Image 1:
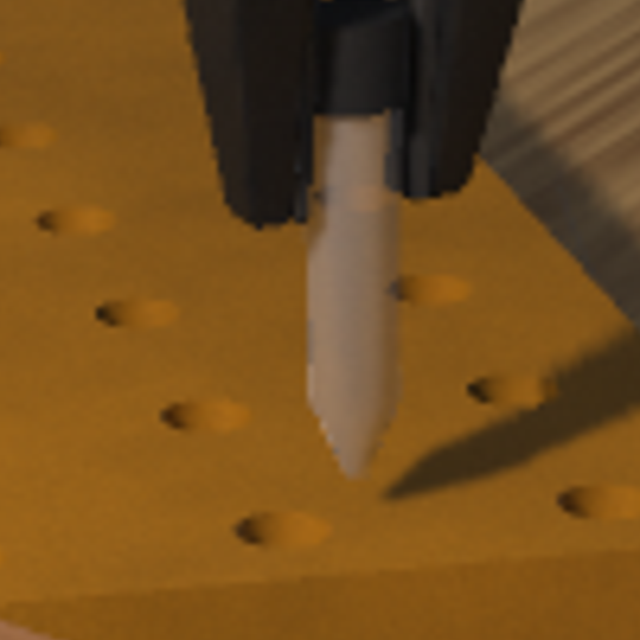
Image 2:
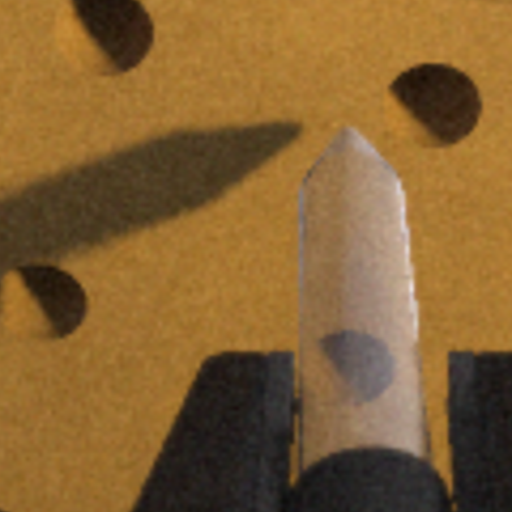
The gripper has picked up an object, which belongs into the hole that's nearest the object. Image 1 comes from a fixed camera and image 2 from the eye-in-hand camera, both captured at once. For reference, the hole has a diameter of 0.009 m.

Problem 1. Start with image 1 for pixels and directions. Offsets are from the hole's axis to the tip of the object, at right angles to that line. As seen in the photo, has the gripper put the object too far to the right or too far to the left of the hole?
It has put it too far to the right.
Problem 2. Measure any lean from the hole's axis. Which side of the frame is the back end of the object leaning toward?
Left
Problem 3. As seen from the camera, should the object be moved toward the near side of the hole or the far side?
near
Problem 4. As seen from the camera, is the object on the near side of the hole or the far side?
far
